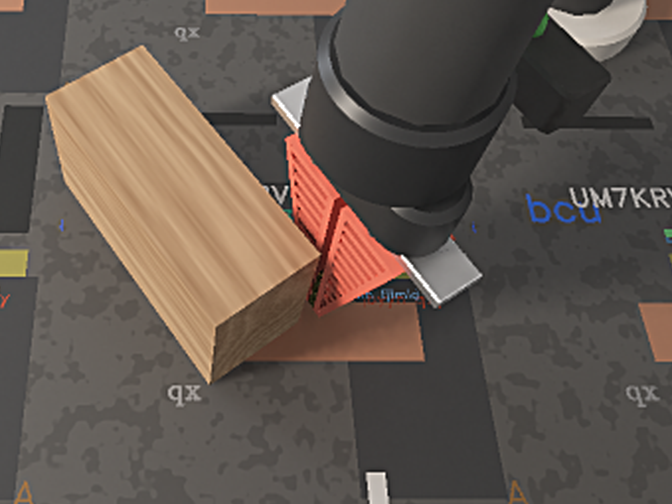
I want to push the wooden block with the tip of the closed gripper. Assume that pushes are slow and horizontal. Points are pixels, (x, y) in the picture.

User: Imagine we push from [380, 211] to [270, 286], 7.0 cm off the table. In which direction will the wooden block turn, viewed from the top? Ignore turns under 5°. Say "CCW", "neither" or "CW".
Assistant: CW

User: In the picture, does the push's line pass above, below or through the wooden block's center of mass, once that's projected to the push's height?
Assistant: Below it

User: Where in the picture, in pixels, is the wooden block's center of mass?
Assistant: [175, 213]

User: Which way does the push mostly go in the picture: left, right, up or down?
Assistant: left
